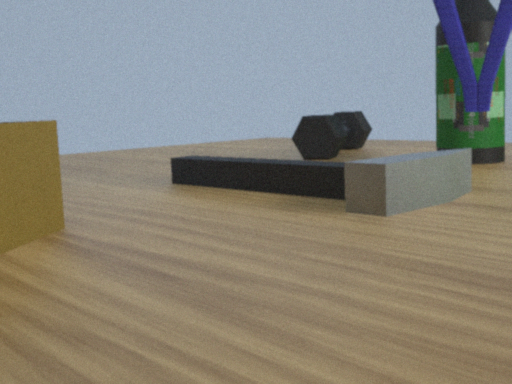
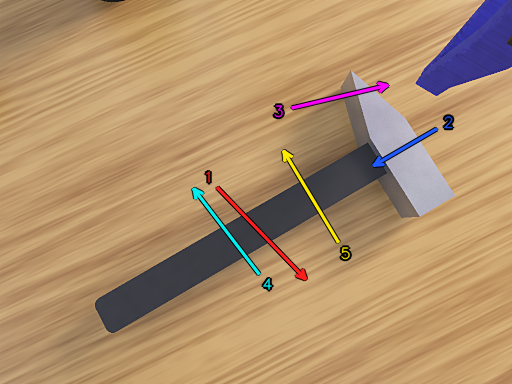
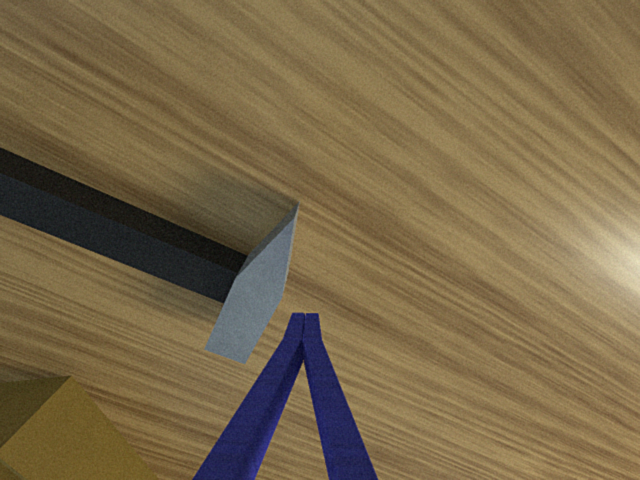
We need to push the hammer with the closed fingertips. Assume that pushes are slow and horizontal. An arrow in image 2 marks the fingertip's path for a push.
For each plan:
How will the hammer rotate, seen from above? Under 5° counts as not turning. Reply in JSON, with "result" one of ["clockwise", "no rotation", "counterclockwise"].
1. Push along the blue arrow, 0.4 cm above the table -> {"result": "no rotation"}
